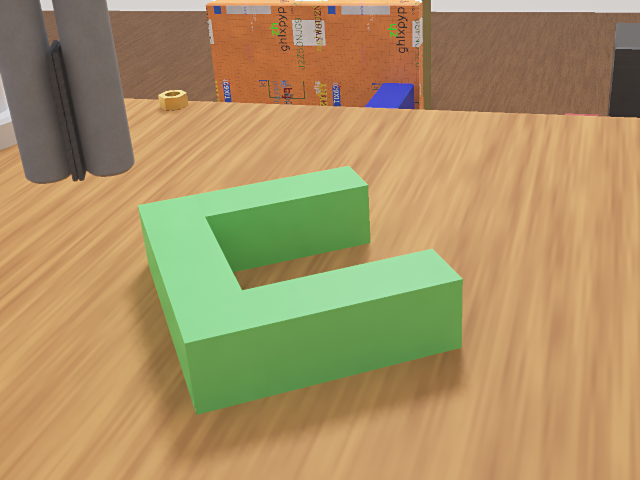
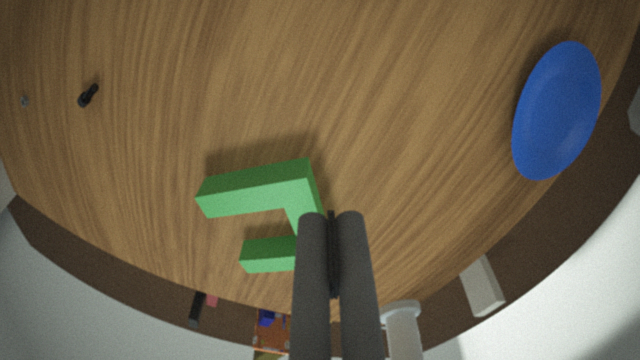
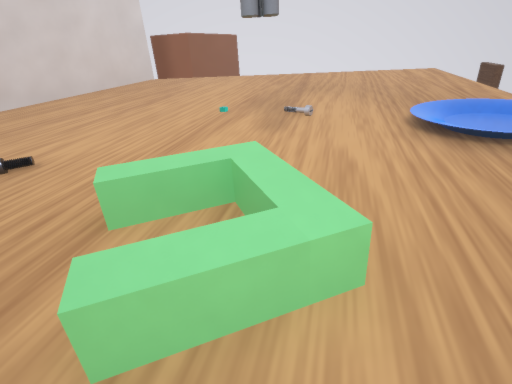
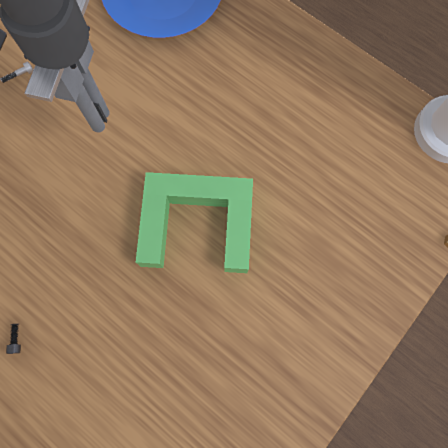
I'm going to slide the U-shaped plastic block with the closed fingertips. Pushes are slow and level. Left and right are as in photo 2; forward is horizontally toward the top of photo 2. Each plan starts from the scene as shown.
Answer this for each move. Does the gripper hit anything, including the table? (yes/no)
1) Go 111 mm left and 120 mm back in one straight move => no
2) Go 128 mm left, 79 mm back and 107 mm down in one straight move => yes
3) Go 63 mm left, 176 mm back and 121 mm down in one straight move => yes
